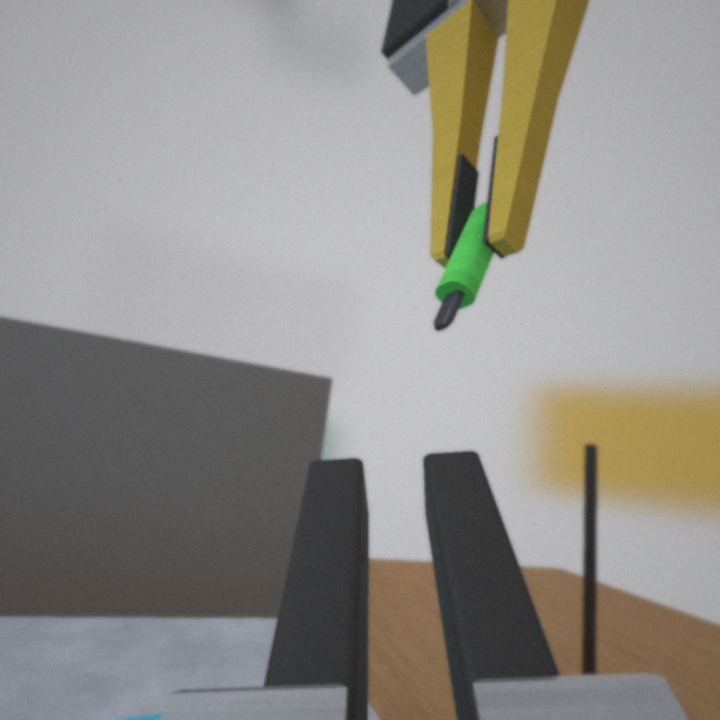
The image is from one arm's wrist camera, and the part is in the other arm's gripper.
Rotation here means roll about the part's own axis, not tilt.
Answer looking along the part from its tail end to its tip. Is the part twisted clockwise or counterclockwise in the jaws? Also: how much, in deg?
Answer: Clockwise, 12.4°
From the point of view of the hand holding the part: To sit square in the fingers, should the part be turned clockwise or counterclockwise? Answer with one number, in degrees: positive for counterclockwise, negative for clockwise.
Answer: +12.4
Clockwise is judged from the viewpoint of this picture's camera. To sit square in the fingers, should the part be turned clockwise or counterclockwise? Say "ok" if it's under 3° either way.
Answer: Clockwise
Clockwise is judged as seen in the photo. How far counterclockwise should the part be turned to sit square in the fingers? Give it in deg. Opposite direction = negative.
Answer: -12.4
